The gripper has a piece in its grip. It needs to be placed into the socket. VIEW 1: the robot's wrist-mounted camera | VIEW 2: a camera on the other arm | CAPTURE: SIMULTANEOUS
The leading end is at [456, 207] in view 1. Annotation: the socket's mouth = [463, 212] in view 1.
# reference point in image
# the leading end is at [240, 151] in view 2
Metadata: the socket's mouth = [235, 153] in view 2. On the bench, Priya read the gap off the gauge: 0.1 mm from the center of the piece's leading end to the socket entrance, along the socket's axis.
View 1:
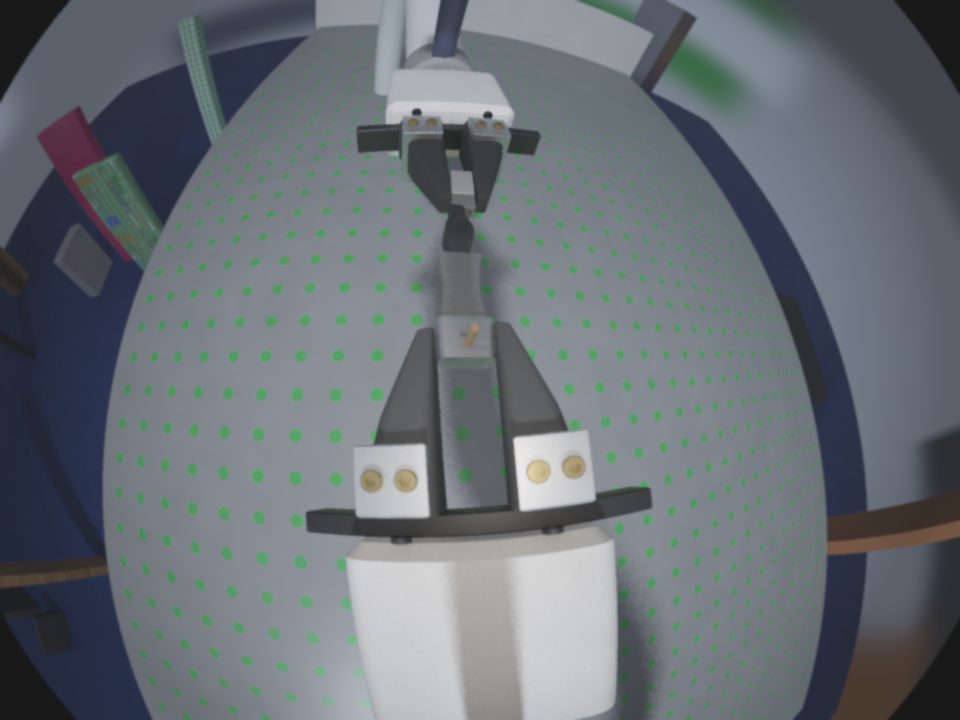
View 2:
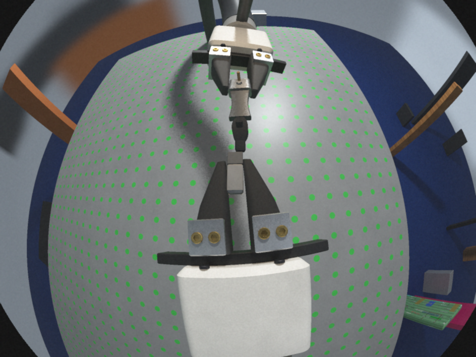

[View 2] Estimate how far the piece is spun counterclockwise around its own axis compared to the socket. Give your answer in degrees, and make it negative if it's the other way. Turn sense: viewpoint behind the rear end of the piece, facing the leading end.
-2

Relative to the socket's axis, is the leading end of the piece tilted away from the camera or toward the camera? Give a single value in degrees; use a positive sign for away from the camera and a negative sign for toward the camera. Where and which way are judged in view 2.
0

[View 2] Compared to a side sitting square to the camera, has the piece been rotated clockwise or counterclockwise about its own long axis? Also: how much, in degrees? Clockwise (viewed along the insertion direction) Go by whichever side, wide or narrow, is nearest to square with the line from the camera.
Unclear from this view: somewhere between 34 degrees clockwise and 10 degrees counterclockwise. I'd look again from closer, or from another side.

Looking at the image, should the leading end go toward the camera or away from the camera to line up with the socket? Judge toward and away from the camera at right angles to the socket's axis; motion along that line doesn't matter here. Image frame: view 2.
away

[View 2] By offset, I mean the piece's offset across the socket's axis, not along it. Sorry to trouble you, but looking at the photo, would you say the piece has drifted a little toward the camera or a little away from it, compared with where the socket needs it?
toward

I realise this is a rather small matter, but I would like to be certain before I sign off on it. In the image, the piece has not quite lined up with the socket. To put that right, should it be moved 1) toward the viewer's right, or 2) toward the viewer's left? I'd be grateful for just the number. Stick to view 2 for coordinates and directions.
2

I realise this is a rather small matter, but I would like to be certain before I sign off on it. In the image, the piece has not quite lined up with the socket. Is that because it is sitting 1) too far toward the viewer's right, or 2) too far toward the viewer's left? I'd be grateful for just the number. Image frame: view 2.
1

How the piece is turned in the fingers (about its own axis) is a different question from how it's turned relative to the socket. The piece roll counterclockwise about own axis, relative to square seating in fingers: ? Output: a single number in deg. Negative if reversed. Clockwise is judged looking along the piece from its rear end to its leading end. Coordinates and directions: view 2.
-13

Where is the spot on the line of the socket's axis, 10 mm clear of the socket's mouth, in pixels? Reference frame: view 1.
[464, 231]

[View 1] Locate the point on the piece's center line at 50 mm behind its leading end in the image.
[463, 326]

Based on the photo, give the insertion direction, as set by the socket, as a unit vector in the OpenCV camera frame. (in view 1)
[-0.08, -0.92, 0.37]

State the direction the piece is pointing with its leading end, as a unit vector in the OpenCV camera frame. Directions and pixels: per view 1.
[-0.08, -0.92, 0.37]

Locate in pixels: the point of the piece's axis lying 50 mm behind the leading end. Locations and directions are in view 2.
[239, 92]

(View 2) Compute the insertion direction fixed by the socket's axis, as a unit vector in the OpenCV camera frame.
[0.00, 0.94, -0.33]

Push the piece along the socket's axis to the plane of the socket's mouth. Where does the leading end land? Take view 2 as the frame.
[240, 151]

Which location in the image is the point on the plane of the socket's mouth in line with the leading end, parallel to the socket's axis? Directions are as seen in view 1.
[456, 206]

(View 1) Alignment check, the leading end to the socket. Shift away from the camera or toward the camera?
away

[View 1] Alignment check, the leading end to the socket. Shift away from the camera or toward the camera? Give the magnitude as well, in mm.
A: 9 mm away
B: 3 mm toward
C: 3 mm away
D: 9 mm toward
C
